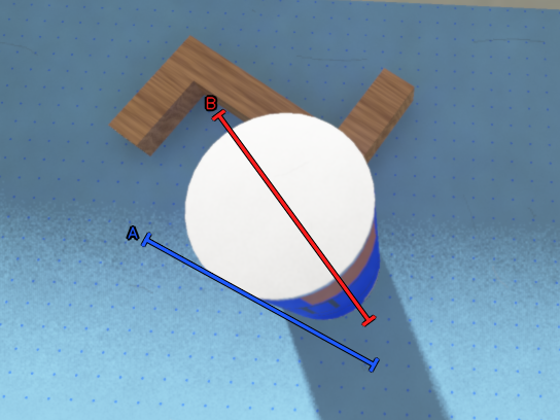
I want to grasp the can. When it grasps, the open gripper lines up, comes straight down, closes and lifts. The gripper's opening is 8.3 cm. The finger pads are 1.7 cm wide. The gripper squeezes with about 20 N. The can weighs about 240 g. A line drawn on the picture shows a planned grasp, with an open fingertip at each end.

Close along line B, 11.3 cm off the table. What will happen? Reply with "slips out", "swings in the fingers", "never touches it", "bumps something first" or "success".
success
